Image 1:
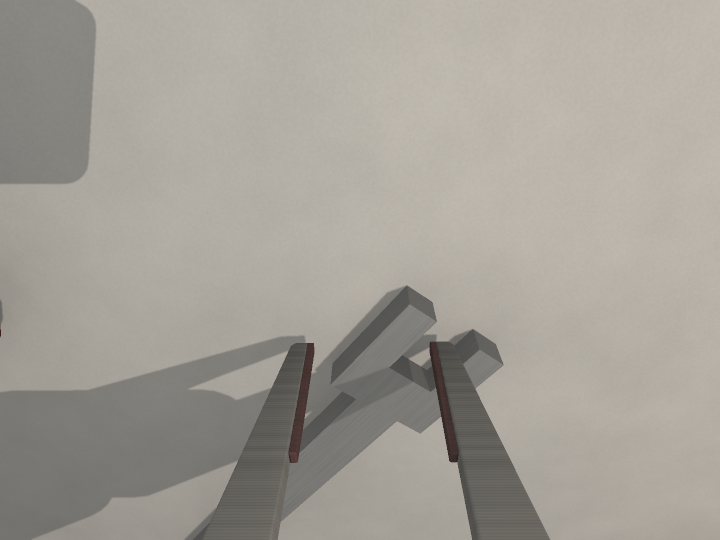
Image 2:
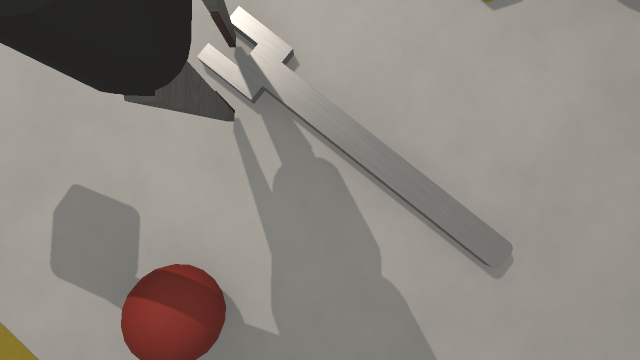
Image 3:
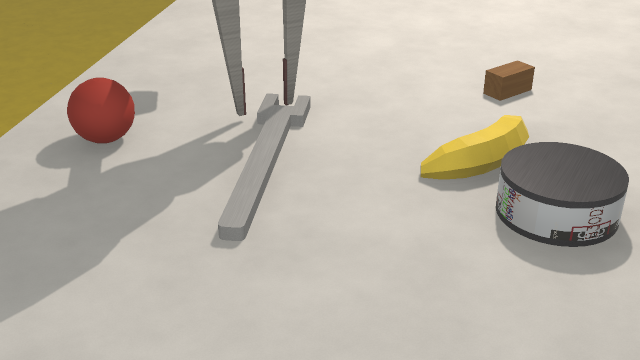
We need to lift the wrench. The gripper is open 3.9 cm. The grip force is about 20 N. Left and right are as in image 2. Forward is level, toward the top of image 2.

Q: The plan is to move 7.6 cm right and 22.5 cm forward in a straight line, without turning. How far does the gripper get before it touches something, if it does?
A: About 0.4 cm
